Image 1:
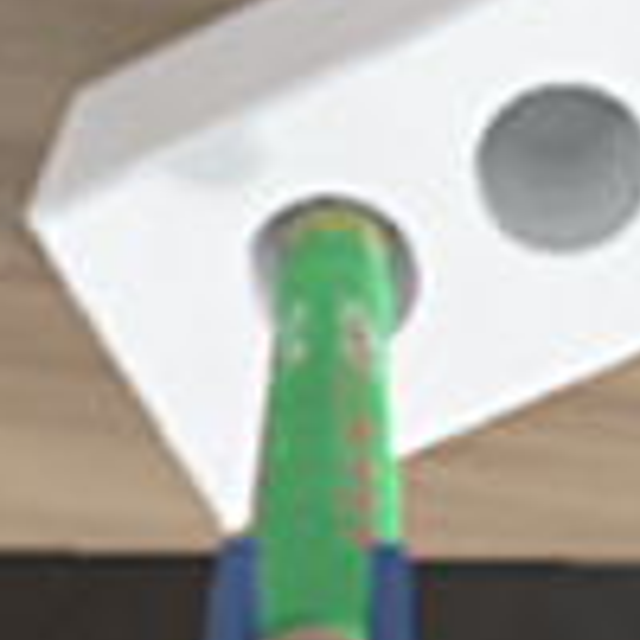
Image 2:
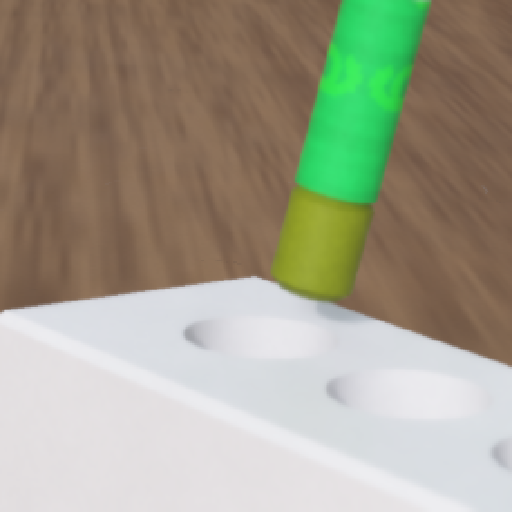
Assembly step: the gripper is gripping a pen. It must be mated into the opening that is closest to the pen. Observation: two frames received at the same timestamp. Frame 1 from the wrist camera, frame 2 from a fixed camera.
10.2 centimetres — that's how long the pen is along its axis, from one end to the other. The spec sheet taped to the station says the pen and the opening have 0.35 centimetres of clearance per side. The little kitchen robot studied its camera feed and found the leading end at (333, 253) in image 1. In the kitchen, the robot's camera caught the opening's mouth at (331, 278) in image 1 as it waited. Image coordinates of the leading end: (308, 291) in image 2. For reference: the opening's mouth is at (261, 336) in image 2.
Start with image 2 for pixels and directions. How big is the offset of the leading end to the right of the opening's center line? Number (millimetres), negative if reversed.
4

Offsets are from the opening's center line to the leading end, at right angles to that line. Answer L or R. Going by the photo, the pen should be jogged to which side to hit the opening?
L

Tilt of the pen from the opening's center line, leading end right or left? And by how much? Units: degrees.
left, 10.7°

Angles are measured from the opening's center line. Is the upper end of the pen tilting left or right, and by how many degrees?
Right, 10.7 degrees

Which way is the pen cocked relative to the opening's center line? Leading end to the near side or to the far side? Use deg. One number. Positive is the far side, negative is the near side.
-0.1
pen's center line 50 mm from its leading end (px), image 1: (324, 447)
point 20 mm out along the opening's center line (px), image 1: (318, 389)
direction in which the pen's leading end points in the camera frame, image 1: [-0.04, -0.39, 0.92]
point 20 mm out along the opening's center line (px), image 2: (275, 131)
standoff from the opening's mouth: 5 mm
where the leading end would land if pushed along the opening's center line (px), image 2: (305, 337)
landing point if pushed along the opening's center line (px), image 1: (335, 230)

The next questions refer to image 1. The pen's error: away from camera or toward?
Toward the camera.

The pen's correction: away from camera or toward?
Away from the camera.
